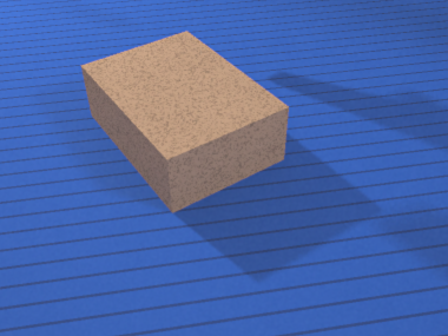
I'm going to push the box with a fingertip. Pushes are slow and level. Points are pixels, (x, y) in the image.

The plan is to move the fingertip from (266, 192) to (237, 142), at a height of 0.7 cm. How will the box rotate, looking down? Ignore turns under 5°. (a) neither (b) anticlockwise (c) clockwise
b
